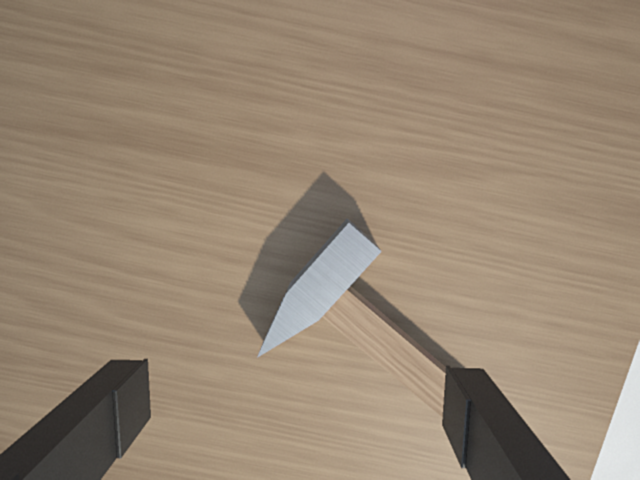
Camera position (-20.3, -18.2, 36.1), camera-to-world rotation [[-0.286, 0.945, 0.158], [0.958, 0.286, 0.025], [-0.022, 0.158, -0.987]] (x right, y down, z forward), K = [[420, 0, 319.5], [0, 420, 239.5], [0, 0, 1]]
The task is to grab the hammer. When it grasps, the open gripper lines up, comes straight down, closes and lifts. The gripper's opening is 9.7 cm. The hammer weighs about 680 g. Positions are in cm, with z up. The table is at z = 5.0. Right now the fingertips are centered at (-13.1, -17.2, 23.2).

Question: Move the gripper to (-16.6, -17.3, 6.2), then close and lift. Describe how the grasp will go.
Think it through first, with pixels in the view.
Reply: Open fingertips: (259, 225) and (395, 227)
Their height above the table: 1.2 cm
Way in: clear.
The fingers overlap it by 1.7 cm from their tips.
They meet a corner or a slope.
That's too steep for friction to hold.
Answer: It slips out as the fingers close.

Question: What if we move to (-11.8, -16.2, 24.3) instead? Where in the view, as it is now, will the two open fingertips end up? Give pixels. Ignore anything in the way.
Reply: (160, 451) and (471, 460)

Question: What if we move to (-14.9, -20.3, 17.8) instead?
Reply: (144, 272) and (358, 276)

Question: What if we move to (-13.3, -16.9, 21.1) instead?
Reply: (184, 356) and (439, 363)

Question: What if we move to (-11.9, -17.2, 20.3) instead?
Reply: (174, 377) and (413, 383)

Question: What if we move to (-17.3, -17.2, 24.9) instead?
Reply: (158, 284) and (511, 291)

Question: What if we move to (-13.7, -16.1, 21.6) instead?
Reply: (201, 359) and (466, 365)
